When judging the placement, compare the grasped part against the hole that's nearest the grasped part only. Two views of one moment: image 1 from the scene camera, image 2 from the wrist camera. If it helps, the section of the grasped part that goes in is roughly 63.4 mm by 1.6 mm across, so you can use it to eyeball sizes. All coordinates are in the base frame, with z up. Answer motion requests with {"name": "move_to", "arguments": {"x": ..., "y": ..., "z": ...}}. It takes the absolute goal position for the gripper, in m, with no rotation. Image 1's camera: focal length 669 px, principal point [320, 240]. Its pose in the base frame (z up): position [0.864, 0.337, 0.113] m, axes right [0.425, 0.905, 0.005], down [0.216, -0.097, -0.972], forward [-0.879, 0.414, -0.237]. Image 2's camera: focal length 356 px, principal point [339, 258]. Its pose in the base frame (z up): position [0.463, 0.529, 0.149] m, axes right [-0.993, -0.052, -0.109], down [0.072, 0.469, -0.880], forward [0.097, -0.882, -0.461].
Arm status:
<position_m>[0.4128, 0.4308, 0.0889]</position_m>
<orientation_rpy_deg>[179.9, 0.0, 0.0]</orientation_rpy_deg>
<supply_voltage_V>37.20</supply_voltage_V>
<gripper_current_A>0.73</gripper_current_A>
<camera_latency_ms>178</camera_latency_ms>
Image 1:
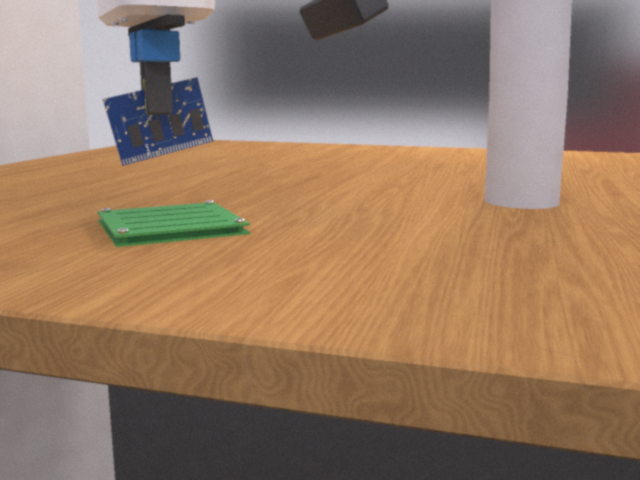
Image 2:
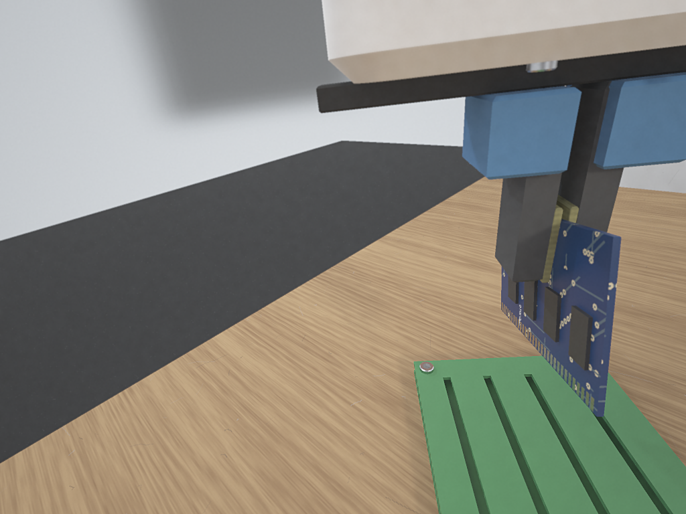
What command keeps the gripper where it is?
{"name": "move_to", "arguments": {"x": 0.4128, "y": 0.4308, "z": 0.0889}}
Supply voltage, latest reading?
37.20 V
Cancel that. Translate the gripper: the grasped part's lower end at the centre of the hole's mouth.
{"name": "move_to", "arguments": {"x": 0.4159, "y": 0.4314, "z": 0.0439}}
